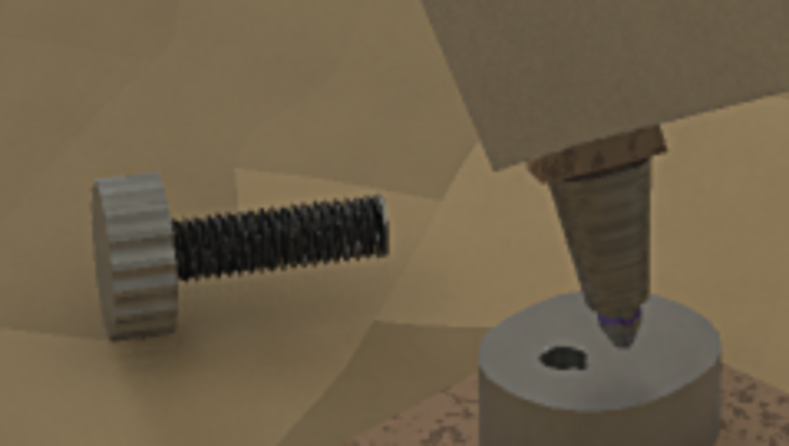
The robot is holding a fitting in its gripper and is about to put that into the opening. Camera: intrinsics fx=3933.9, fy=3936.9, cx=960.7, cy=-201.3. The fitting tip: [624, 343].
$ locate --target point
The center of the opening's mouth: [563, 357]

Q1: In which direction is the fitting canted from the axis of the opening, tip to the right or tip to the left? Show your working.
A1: Tip at [624, 343]
20 mm back along its center line: [598, 171]
If it were straight, that would be at [624, 178]
The difference has a component of 26.0 px to the left
At about 9.41 px/mm, that's 26.0 / 9.41 = 2.8 mm
Its upper end leans asin(2.8 / 20) = 8° that way, so its tip points to the right
Answer: Right
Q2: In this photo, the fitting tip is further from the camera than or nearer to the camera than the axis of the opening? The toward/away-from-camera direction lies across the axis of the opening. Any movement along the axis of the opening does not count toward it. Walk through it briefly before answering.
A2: Tip at [624, 343], opening at [563, 357]
Gap along the axis ≈ 3.3 mm
Pushed straight in, it lands at [623, 370]
Its miss has a component of 14.3 px nearer to the camera
Scale that way ≈ 4.62 px/mm
Offset = 14.3 / 4.62 = 3.1 mm
Answer: Nearer
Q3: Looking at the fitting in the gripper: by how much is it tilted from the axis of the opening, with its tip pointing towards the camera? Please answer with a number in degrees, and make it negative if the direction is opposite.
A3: +6
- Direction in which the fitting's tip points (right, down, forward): [0.11, 0.96, 0.27]
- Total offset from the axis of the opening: 7.3 mm
